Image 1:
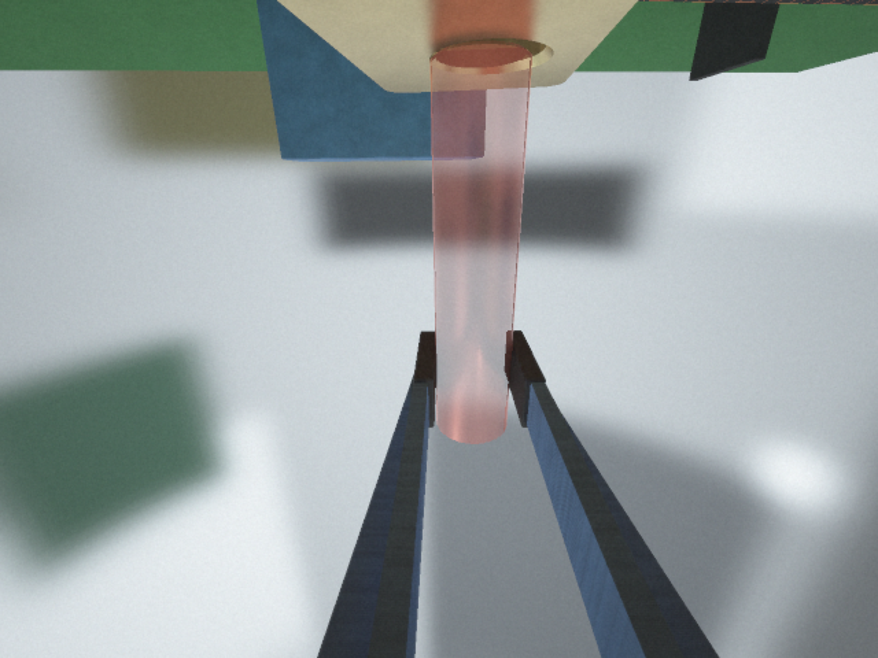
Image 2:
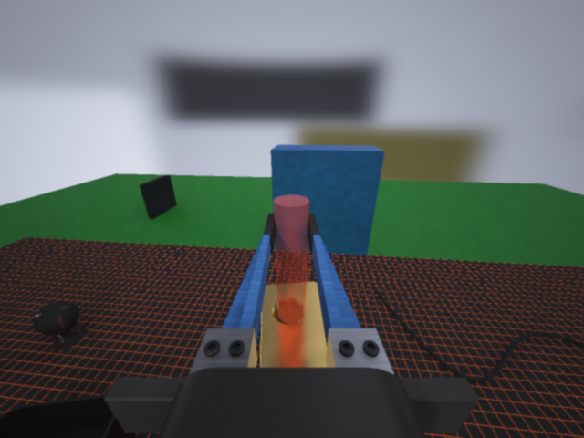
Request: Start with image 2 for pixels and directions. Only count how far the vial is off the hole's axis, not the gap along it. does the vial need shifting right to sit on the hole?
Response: no
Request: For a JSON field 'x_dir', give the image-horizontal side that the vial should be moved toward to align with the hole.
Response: left
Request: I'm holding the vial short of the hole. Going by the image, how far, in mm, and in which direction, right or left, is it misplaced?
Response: 2.8 mm, right
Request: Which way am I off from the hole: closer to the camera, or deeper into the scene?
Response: Closer to the camera.
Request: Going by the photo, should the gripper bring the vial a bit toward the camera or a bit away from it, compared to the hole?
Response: A bit away from the camera, 3.8 mm.
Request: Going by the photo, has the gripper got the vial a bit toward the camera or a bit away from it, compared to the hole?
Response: A bit toward the camera, 3.8 mm.
